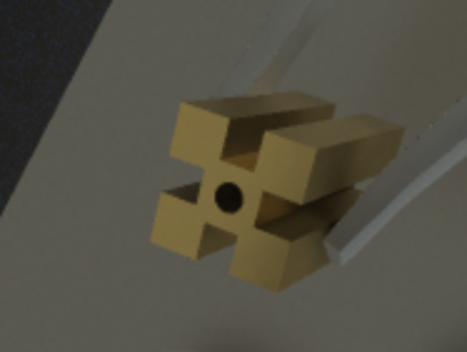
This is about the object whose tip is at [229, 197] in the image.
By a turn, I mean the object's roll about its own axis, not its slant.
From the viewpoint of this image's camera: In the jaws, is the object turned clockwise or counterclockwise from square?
Counterclockwise

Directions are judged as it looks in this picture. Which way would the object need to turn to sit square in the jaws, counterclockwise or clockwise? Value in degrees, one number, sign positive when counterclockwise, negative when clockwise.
-17

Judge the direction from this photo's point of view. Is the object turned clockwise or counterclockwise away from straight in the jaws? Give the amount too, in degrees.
17° counterclockwise

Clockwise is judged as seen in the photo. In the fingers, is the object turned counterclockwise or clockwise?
Counterclockwise

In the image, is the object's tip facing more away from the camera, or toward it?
Toward
